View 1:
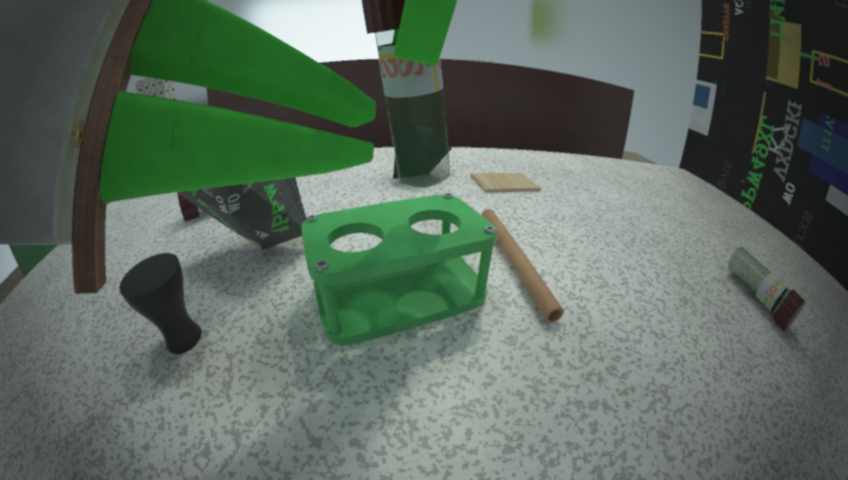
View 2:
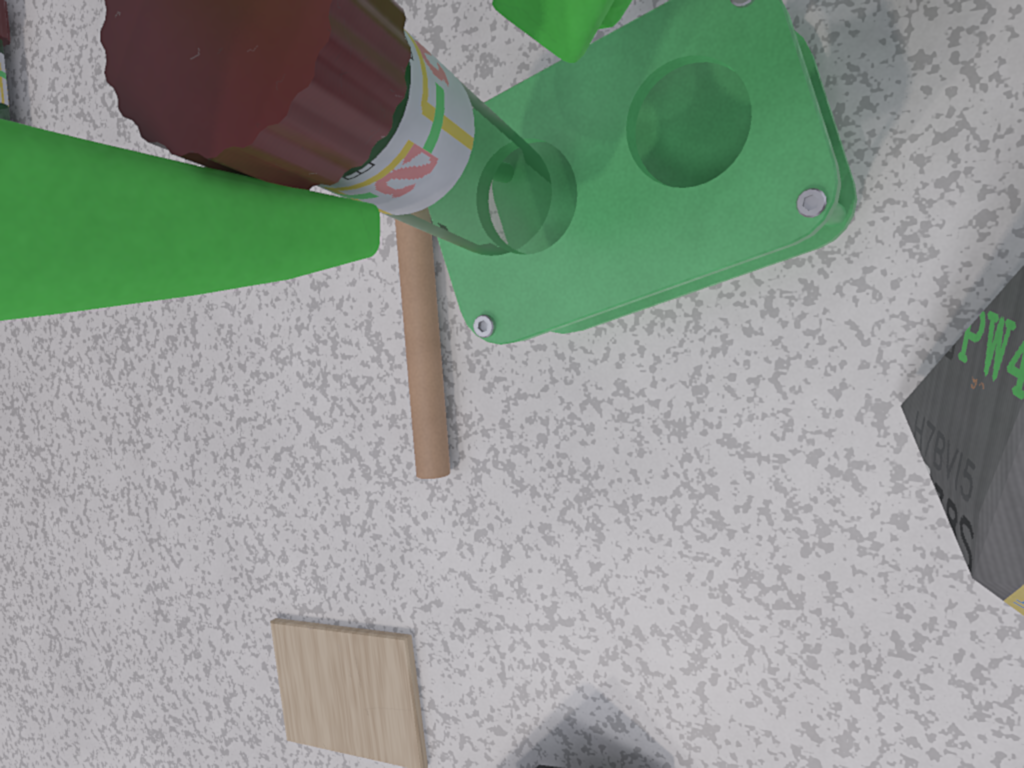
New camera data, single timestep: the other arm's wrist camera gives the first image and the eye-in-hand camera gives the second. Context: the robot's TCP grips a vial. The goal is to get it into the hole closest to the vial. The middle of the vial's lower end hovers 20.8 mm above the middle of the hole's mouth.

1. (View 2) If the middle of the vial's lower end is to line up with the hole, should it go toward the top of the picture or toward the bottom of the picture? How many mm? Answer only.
up, 1.0 mm
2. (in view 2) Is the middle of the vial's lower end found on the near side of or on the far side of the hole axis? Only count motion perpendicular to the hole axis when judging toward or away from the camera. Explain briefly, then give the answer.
View 2: leading end at (496, 197), hole at (525, 197)
View 1: leading end at (424, 175), hole at (434, 221)
Let g be the gap along the axis, d the offset away from view 2's camera, and s the offset downward in view 2
s ≈ 1.0 mm
In view 2 it looks 5.1 mm out along the axis: 0.46 g + 0.89 d - 0.01 s = 5.1
In view 1 it looks 19.0 mm out along the axis: 0.89 g - 0.03 d + 0.46 s = 19.0
Solving: g = 20.7 mm, d = -4.9 mm
Final answer: near side
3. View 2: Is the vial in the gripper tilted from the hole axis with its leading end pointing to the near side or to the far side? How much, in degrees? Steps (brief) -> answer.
Leading end at (496, 197)
50 mm back along its center line: (351, 103)
If it were straight, that would be at (304, 166)
The difference has a component of 34.5 px to the near side
At about 6.19 px/mm, that's 34.5 / 6.19 = 5.6 mm
Its back end leans asin(5.6 / 50) = 6° that way, so its leading end points to the far side
Final answer: far side, 6°
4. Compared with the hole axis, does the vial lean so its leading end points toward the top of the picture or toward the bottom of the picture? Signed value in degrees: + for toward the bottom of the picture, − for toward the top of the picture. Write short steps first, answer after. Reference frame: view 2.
Leading end at (496, 197)
50 mm back along its center line: (351, 103)
If it were straight, that would be at (304, 166)
The difference has a component of 69.0 px toward the top of the picture
At about 8.32 px/mm, that's 69.0 / 8.32 = 8.3 mm
Its back end leans asin(8.3 / 50) = 10° that way, so its leading end points toward the bottom of the picture
Final answer: 10
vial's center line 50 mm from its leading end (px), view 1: (409, 55)
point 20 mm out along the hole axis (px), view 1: (436, 178)
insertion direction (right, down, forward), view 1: [-0.02, 0.86, 0.52]
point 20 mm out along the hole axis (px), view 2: (475, 188)
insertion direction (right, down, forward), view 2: [0.47, -0.13, 0.87]
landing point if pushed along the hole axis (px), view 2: (546, 205)
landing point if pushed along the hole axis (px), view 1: (423, 219)
